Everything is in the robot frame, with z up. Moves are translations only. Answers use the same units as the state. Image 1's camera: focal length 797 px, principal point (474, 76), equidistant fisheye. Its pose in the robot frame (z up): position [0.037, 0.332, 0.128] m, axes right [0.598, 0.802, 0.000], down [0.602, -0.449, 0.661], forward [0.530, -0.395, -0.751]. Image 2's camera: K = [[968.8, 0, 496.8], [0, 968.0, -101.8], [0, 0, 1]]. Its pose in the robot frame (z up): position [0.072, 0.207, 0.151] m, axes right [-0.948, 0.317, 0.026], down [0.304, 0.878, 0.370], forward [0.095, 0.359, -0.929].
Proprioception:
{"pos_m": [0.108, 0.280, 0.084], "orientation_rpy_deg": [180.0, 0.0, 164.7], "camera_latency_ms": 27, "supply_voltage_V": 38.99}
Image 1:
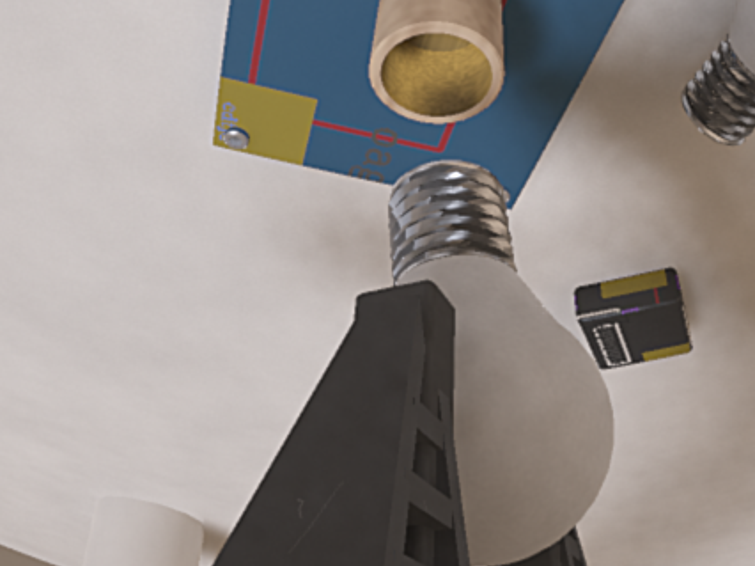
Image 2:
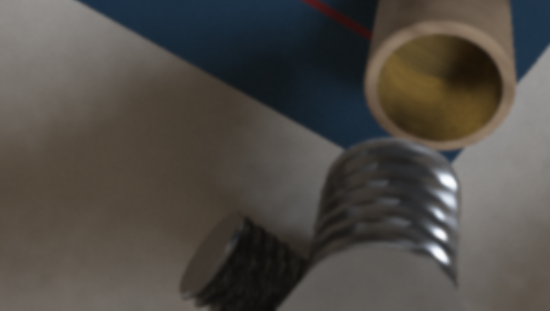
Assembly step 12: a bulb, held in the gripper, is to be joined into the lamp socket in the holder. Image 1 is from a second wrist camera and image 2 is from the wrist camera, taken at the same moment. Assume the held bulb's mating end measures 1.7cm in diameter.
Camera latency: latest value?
27 ms
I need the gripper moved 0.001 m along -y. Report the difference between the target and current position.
[0.000, -0.001, 0.000]
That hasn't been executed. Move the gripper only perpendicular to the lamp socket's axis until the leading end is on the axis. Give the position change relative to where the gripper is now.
[-0.005, 0.001, 0.000]
